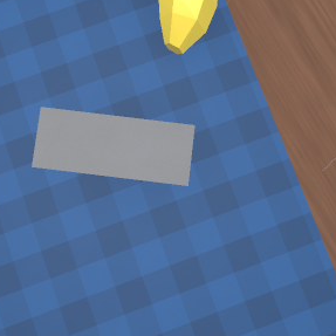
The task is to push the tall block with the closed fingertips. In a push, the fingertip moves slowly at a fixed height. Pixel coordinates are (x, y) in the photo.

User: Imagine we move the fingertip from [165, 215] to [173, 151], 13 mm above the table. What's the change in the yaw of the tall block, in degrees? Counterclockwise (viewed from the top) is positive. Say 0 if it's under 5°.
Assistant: 30
